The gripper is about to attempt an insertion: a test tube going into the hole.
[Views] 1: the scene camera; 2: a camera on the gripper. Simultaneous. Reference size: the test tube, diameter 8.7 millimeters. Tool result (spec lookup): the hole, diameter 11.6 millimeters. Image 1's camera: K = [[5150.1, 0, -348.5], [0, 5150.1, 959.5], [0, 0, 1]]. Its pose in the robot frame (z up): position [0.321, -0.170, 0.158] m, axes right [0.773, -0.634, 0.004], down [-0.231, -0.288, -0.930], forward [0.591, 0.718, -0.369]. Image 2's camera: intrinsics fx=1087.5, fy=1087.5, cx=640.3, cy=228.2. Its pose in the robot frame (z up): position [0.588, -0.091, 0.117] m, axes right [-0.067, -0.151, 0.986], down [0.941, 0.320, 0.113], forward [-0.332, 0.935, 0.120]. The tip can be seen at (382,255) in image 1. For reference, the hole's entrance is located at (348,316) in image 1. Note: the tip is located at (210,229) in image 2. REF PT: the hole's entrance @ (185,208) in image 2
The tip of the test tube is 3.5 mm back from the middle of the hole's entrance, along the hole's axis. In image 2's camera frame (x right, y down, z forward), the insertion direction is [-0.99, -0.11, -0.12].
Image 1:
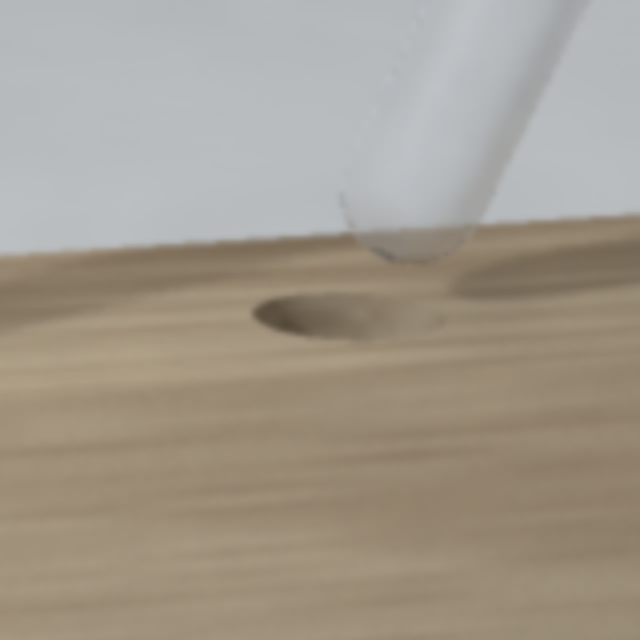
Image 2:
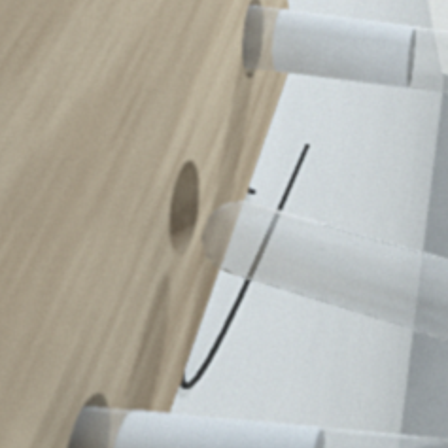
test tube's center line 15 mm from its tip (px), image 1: (493,29)
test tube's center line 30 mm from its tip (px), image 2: (436,296)
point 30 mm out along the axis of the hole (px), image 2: (438,236)
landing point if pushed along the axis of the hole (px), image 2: (180,225)
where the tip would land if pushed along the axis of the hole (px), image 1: (379,311)
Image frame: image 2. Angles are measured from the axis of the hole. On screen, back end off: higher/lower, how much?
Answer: Lower, 9°
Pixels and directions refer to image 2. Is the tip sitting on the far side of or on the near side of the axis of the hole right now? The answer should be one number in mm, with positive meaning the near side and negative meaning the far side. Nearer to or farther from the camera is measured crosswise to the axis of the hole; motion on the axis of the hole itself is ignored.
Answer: 1
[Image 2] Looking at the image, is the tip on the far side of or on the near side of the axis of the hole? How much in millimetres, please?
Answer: near side, 1 mm
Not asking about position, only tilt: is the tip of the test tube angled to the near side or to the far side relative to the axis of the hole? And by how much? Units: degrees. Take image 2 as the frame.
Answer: far side, 21°
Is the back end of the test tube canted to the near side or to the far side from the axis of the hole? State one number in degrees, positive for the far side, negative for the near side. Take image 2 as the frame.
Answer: -21
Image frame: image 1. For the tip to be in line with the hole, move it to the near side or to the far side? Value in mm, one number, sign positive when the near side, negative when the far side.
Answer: 2
